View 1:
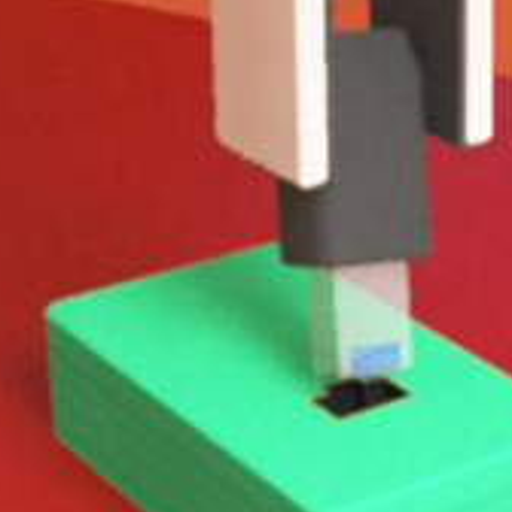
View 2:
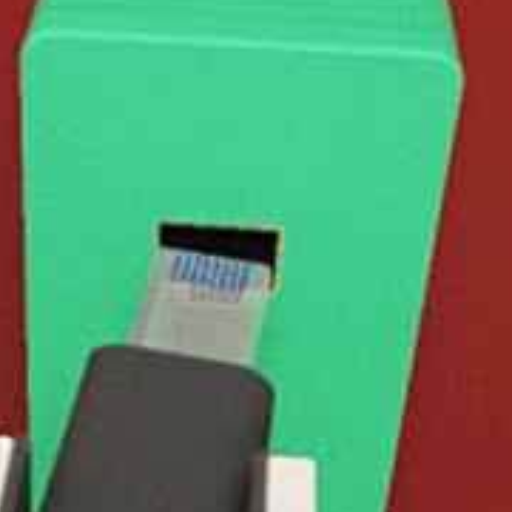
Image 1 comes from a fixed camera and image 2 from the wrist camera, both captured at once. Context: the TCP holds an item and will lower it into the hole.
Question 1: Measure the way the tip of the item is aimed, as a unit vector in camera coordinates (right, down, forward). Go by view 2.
[0.24, -0.83, 0.51]

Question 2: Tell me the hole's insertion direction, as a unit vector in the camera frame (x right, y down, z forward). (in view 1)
[0.01, 0.93, 0.38]

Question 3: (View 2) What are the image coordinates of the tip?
(214, 276)

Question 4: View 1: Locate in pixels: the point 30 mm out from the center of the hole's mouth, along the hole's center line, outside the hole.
(358, 193)

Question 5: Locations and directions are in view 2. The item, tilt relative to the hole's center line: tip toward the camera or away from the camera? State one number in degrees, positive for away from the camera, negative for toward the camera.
-18

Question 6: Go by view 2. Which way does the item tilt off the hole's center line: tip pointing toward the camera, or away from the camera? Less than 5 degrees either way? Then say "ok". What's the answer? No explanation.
Toward

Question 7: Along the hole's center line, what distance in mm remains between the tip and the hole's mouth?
4 mm

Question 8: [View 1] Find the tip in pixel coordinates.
(363, 372)

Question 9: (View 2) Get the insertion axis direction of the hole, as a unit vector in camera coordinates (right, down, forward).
[0.09, -0.64, 0.76]

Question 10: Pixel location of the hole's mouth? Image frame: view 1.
(361, 397)

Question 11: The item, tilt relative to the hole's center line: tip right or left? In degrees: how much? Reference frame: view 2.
Right, 9 degrees

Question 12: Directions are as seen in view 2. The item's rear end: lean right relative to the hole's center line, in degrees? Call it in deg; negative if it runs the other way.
-9

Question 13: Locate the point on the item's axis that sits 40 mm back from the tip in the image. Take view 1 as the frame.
(345, 77)

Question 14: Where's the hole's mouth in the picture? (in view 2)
(217, 256)

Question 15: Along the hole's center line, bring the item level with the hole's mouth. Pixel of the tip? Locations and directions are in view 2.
(215, 255)

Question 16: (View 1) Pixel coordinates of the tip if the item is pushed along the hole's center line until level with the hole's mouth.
(363, 397)
